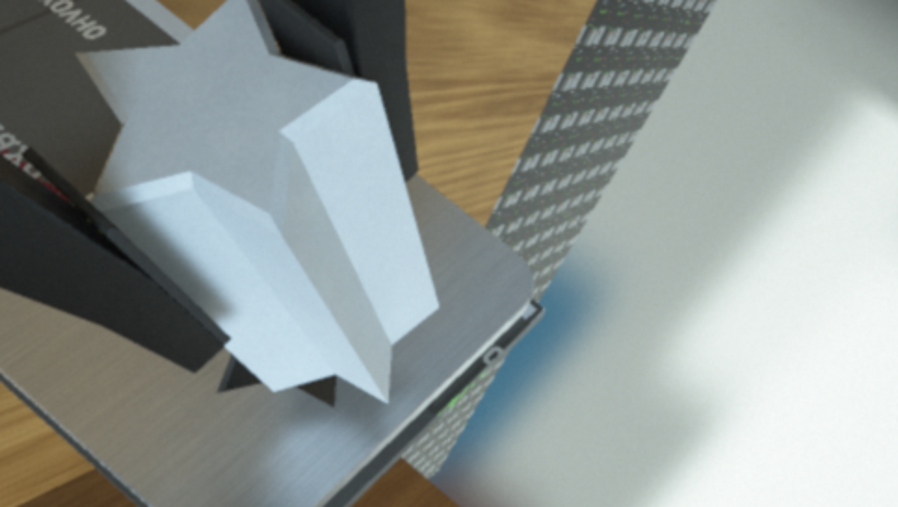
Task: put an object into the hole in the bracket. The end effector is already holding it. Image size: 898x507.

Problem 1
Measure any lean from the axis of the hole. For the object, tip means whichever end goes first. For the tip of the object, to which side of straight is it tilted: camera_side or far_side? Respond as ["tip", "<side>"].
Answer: ["tip", "far_side"]
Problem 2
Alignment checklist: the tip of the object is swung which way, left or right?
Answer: right
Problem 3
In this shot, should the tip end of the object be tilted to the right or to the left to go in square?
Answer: It should be tilted to the left.
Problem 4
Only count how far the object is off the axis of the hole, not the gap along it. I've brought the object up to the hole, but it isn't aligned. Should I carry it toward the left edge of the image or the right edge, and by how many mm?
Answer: The left edge, 11.1 mm
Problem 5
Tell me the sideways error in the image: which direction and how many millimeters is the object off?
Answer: Right, 11.1 mm
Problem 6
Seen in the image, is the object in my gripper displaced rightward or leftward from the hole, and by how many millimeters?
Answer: Rightward, 11.1 mm
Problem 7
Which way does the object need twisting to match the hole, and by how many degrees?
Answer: Counterclockwise, 3°
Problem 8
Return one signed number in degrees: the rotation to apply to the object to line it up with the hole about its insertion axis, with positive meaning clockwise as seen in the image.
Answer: -3
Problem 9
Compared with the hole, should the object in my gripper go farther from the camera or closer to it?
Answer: It should go farther from the camera.
